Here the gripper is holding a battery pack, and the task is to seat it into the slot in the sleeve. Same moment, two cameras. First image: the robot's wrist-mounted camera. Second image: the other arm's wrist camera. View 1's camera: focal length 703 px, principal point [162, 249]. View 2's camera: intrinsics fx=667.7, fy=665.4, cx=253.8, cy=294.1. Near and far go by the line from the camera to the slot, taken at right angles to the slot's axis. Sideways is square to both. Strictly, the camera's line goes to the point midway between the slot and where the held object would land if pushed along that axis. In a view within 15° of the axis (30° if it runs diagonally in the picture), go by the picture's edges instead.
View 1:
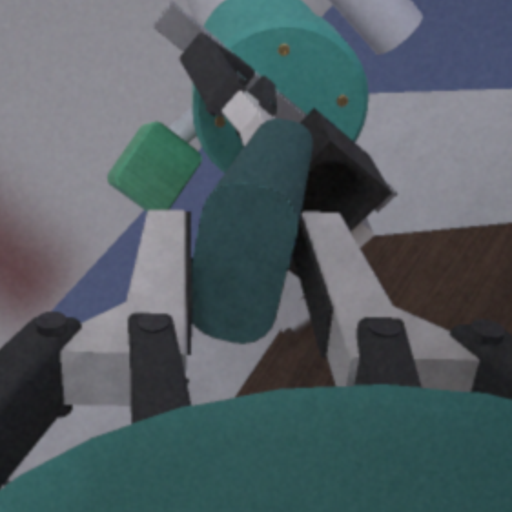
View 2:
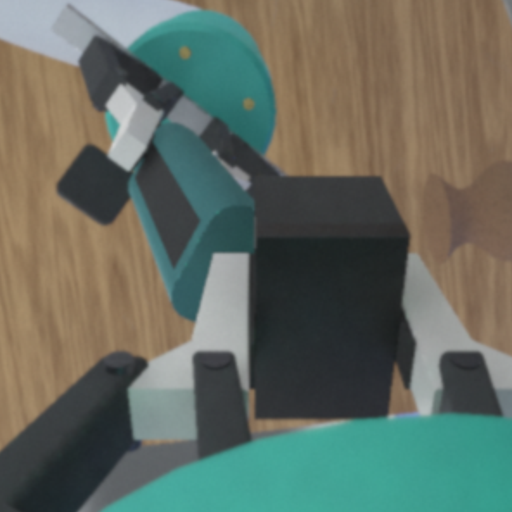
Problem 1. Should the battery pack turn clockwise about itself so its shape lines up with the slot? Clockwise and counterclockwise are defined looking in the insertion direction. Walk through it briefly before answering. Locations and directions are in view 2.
Across its tip, its midline runs from [192, 322] to [256, 210]
Matched to the slot, that would run from [225, 325] to [221, 204]
So it's rolled about 31° anticlockwise
So: Yes
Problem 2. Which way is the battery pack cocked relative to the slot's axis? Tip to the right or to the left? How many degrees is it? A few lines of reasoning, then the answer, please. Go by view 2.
Tip at [223, 267]
50 mm back along its center line: [183, 199]
If it were straight, that would be at [230, 193]
The difference has a component of 46.5 px to the left
At about 3.35 px/mm, that's 46.5 / 3.35 = 13.9 mm
Its back end leans asin(13.9 / 50) = 16° that way, so its tip points to the right
So: 16 degrees right
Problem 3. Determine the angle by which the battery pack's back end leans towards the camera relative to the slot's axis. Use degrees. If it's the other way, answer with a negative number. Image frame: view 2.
-1
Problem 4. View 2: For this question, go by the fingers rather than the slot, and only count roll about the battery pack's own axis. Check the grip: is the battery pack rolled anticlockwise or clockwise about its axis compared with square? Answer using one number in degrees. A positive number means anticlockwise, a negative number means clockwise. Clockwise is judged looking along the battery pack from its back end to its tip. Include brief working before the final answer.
Across its tip, its midline runs from [192, 322] to [256, 210]
Square in the fingers, that would run from [184, 318] to [264, 215]
So it's rolled about 9° clockwise
So: -9
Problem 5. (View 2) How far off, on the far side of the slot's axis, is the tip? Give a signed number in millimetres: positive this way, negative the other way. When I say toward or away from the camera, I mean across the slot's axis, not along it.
2.9
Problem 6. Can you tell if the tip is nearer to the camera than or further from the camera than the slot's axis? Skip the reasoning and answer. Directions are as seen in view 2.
Further
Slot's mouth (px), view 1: [314, 213]
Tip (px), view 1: [276, 172]
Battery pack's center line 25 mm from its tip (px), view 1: [268, 191]
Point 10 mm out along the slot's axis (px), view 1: [319, 229]
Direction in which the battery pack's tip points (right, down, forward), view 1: [0.23, -0.30, 0.92]
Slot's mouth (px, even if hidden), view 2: [313, 261]
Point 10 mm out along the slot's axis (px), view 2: [310, 242]
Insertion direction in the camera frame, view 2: [0.00, 0.48, -0.88]
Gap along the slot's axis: 4.4 mm
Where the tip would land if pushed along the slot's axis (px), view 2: [222, 276]
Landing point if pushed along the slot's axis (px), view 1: [274, 166]
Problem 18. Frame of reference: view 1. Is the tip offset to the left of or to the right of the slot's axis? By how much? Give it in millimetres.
7.0 mm left
